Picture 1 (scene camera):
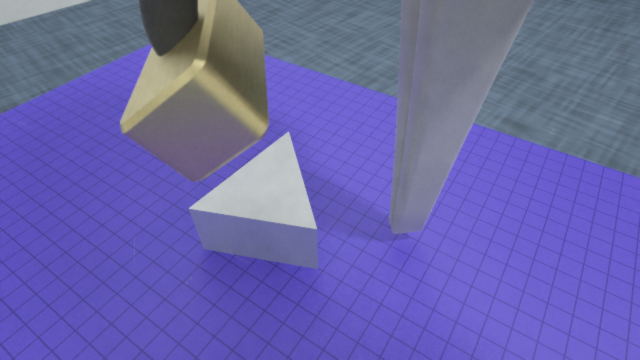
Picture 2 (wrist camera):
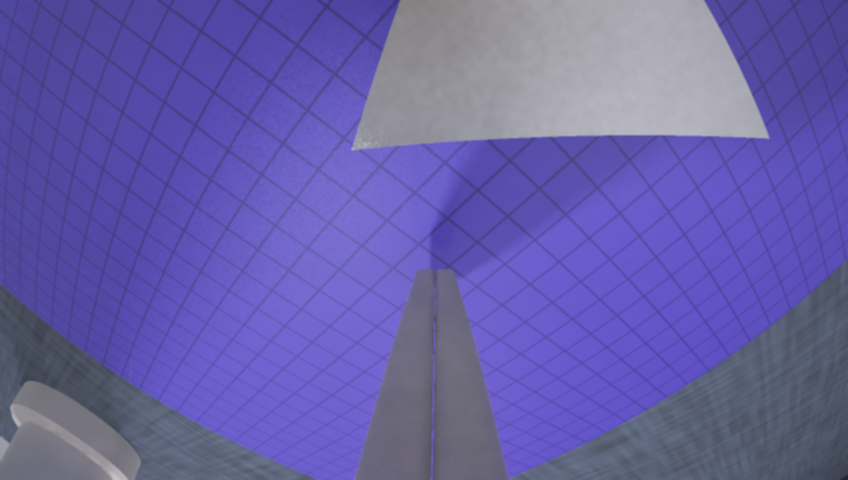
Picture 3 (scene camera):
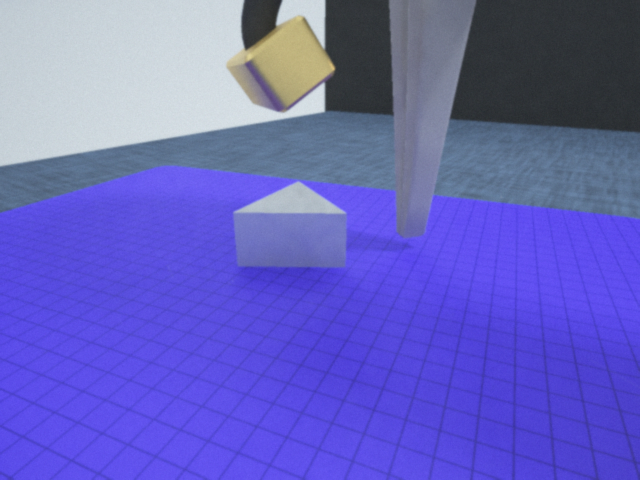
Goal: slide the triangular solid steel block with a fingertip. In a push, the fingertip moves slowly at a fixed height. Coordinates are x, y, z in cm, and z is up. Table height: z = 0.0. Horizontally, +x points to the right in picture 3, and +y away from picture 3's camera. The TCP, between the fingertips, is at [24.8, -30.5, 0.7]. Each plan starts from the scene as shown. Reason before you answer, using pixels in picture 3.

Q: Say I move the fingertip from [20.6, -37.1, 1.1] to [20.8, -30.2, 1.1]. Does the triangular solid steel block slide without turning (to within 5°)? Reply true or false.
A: Center of mass: [293, 226]
Path: [336, 291] to [335, 228]
Looking along the push, its line passes 2.2 cm right of the center of mass.
Pushing on the right turns it counterclockwise.
Answer: false

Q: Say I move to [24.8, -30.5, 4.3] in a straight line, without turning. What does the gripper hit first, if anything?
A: Path of the gripper's tip: [410, 235] to [415, 171]
Height above the table: 0.7 cm to 4.3 cm
Nothing is in the way.
Answer: Nothing

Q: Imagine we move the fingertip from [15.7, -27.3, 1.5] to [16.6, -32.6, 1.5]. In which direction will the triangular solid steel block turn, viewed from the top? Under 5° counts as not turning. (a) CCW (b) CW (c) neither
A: Center of mass: [293, 226]
Path: [249, 203] to [250, 237]
Looking along the push, its line passes 2.3 cm right of the center of mass.
Pushing on the right turns it counterclockwise.
Answer: a

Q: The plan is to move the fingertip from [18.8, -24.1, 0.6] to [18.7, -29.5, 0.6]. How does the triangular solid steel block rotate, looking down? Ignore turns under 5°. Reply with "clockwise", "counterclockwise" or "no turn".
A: Center of mass: [293, 226]
Path: [303, 202] to [297, 232]
Looking along the push, its line passes 0.1 cm left of the center of mass.
That leaves almost no lever to turn it.
Answer: no turn

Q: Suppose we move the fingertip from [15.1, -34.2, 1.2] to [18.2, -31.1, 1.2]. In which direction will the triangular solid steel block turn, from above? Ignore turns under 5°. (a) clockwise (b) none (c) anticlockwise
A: Center of mass: [293, 226]
Path: [213, 258] to [286, 232]
Looking along the push, its line passes 0.1 cm left of the center of mass.
The fingertip meets that side 44° from head-on, so it slides along it, and the force ends up left of the center of mass.
That turns it clockwise.
Answer: a
